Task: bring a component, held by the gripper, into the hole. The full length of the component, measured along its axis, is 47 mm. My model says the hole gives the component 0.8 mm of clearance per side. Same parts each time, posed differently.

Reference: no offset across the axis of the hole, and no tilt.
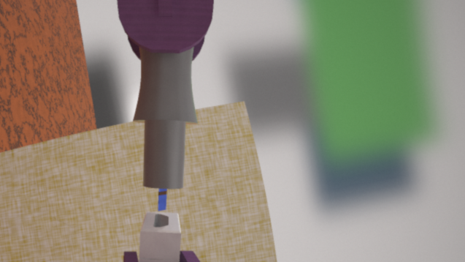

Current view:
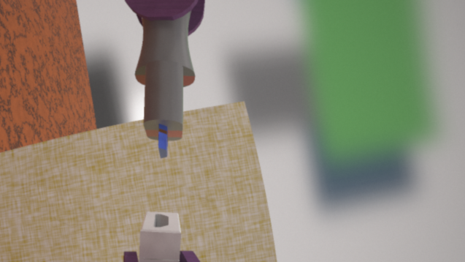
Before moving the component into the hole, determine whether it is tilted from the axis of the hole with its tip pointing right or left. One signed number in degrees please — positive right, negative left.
0

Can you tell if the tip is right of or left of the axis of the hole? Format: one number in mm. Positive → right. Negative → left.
0

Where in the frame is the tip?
(163, 153)

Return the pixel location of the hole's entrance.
(161, 220)

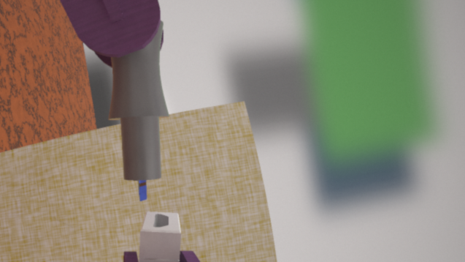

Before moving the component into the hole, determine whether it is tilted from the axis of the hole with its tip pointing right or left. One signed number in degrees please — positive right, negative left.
+4

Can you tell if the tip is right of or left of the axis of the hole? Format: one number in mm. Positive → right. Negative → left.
-5

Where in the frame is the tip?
(142, 196)

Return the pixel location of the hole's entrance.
(161, 220)

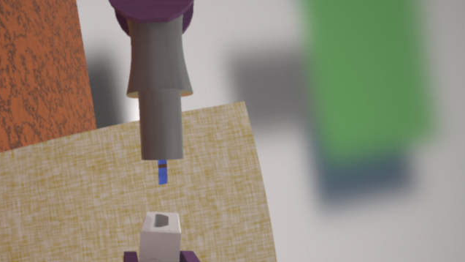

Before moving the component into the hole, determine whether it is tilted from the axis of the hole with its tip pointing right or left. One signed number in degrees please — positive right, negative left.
+4

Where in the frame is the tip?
(163, 181)

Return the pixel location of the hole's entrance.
(161, 220)

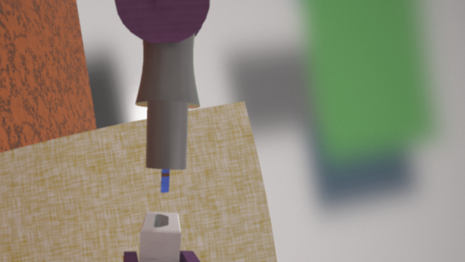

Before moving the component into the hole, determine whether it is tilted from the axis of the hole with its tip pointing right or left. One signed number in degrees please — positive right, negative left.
0

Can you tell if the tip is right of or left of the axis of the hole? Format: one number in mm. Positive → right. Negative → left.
+1

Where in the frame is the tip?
(165, 189)

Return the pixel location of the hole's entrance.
(161, 220)
